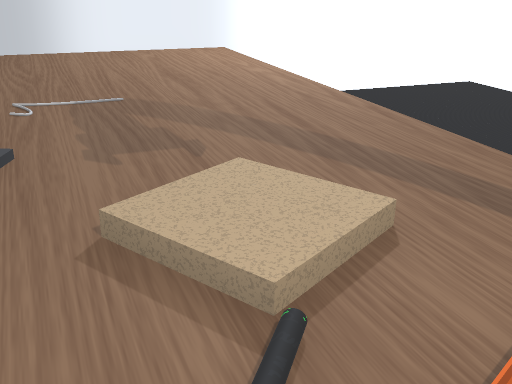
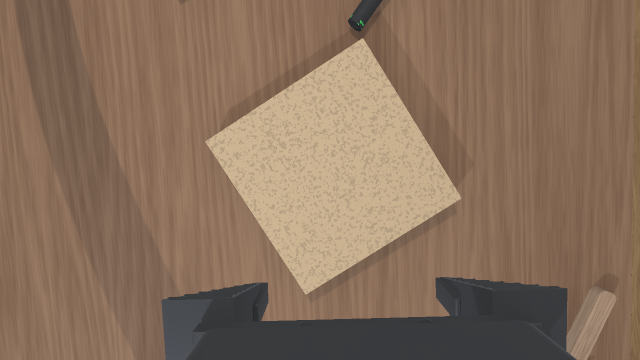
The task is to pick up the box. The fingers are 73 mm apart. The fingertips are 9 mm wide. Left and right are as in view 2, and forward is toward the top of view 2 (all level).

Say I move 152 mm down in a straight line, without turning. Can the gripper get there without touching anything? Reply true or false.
true
